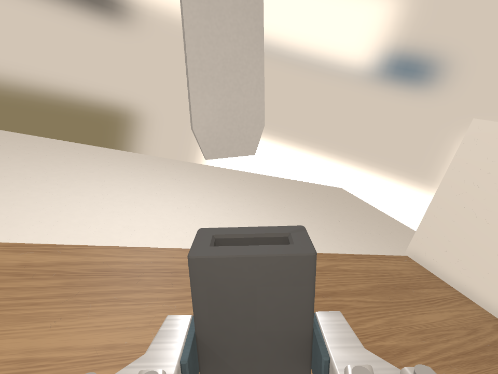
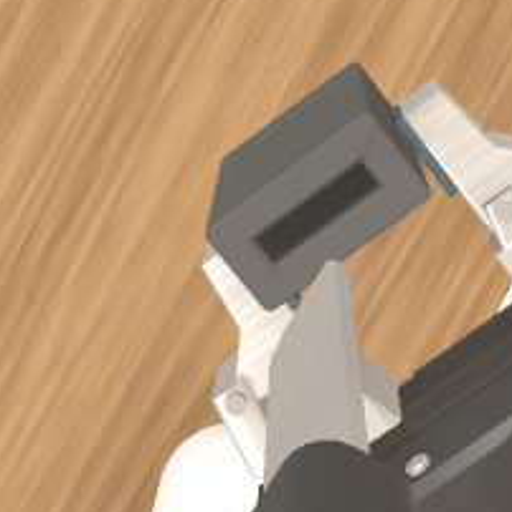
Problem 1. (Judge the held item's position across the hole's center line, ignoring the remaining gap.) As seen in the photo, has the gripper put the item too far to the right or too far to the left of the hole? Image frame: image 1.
It has put it too far to the left.
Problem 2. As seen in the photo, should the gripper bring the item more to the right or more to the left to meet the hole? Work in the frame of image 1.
It should bring it more to the right.
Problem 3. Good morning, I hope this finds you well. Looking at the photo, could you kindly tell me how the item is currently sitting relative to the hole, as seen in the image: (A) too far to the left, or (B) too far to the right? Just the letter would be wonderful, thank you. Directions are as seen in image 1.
A
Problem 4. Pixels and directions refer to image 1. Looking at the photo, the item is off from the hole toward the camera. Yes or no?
Yes
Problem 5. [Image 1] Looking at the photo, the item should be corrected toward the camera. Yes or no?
No
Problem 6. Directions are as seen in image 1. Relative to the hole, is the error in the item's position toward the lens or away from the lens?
Toward the lens
